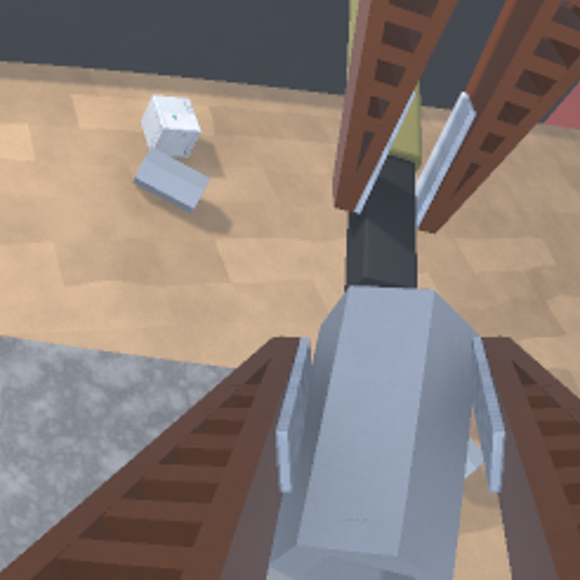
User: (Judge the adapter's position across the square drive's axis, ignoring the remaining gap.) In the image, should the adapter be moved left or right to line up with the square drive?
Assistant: Left

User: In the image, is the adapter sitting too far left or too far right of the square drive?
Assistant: Right

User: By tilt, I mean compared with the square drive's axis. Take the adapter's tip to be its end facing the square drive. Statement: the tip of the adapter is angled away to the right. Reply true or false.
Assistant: true

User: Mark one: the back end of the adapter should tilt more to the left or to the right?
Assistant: right

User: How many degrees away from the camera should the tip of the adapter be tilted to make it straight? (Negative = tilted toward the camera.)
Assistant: -4°

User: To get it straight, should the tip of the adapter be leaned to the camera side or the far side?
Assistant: Lean it 4° to the camera side.

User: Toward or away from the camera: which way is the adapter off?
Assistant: Toward the camera

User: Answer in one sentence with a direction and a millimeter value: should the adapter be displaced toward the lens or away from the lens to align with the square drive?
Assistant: It should be displaced 32.4 mm away from the lens.
